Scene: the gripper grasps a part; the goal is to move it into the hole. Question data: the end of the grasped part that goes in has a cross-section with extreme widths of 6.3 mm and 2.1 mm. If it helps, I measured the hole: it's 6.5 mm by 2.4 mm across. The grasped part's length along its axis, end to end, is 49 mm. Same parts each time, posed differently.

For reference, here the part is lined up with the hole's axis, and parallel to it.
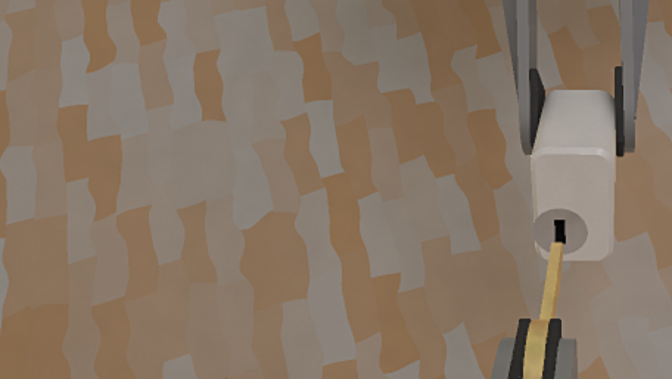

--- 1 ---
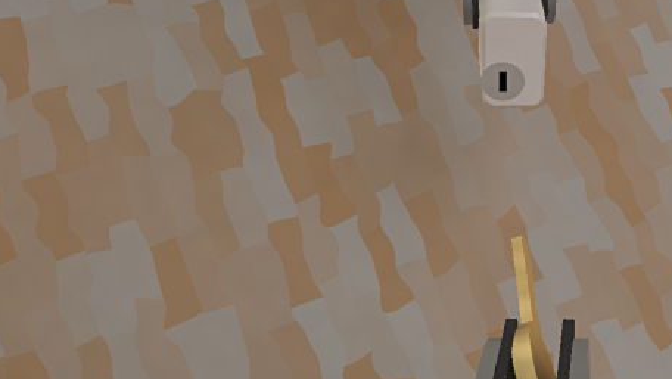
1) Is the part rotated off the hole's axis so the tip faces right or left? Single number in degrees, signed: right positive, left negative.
-1
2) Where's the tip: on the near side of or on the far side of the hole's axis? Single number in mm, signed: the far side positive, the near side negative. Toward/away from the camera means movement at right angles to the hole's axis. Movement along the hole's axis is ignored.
1.7
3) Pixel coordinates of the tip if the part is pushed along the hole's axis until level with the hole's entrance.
(503, 87)
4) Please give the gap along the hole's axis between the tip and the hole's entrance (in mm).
65.9

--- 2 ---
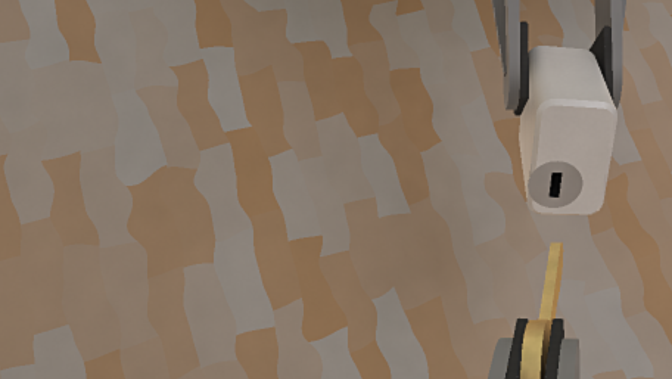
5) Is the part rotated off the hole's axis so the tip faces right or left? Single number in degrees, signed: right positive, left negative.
10
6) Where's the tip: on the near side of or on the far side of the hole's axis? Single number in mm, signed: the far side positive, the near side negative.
7.7
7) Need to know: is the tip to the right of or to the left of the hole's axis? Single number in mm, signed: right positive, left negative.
-1.9
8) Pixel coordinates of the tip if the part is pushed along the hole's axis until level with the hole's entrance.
(552, 214)
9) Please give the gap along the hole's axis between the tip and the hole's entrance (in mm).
12.3
